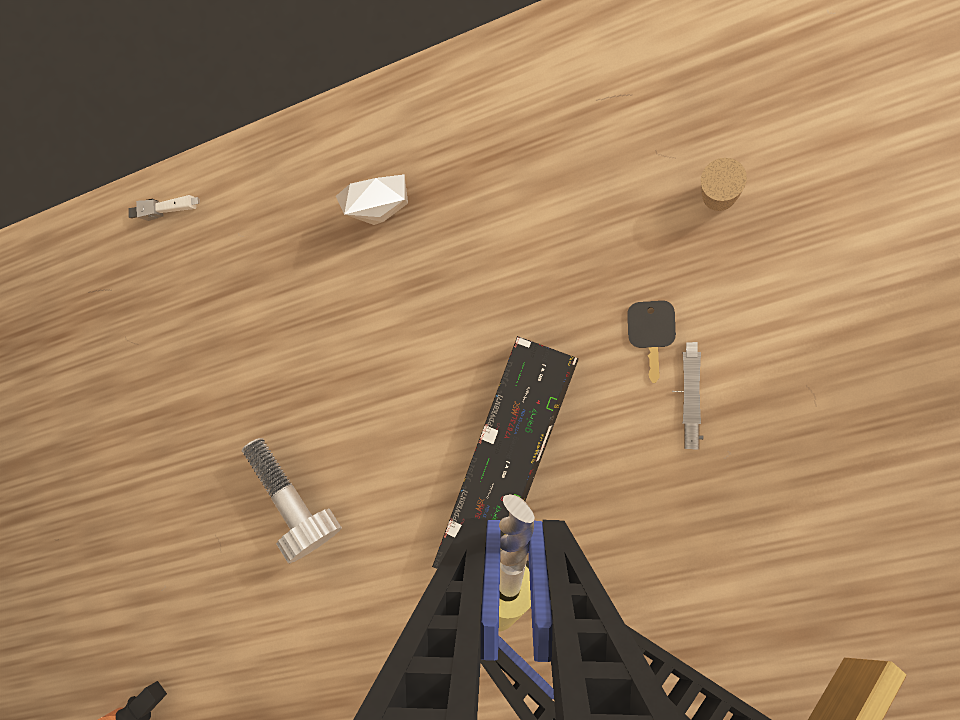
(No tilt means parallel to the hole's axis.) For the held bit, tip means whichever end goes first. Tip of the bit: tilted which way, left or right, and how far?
4° to the right

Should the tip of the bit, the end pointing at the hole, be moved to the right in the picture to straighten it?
No

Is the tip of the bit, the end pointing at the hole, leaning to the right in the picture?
Yes
